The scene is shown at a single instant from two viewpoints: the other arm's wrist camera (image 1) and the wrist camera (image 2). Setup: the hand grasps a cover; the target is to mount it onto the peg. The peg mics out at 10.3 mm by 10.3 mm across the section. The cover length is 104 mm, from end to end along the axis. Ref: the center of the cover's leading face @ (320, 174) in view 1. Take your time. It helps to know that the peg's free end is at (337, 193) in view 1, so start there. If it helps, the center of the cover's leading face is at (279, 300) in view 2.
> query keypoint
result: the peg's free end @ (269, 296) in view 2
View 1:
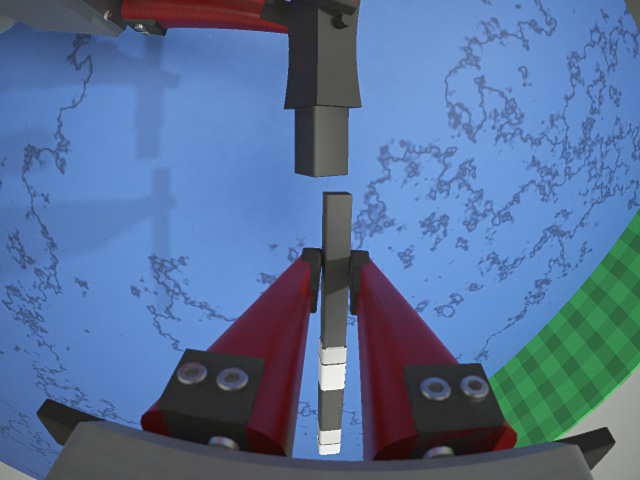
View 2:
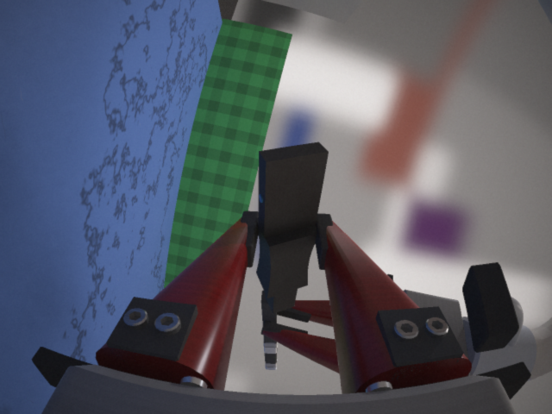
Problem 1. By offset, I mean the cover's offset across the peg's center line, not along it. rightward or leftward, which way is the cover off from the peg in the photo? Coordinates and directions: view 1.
leftward
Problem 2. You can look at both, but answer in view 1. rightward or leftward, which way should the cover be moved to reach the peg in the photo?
rightward
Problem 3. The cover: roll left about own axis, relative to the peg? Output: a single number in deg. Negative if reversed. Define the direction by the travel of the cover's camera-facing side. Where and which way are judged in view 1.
-24
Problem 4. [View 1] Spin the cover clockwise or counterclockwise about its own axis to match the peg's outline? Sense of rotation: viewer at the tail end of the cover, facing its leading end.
clockwise
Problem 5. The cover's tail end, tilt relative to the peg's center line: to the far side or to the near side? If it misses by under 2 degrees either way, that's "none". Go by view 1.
near side
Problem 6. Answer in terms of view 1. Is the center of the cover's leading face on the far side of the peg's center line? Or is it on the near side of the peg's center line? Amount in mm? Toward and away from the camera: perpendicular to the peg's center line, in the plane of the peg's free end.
7.9 mm to the near side
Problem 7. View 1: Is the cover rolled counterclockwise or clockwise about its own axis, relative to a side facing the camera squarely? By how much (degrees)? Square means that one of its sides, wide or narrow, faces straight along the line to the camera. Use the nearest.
32 degrees counterclockwise
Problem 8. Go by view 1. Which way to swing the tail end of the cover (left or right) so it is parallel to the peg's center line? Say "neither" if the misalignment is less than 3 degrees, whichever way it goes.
neither
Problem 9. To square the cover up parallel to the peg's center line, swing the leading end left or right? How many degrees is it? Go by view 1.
1 degree left
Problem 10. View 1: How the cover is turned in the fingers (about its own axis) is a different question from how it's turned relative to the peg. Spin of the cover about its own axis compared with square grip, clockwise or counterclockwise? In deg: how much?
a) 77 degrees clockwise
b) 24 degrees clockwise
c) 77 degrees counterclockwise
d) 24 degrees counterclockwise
d
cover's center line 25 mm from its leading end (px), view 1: (321, 105)
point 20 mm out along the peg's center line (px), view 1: (338, 141)
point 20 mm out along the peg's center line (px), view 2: (268, 279)
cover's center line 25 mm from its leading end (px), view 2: (281, 278)
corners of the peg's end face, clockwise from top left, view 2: (261, 289), (277, 290), (276, 303), (260, 303)
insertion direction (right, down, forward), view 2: [0.00, 0.76, 0.65]
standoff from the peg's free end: 8.0 mm
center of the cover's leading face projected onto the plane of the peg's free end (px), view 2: (279, 307)
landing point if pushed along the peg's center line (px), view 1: (320, 195)
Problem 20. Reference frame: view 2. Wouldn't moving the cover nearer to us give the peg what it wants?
No
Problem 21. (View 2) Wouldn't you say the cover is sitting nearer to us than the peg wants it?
Yes
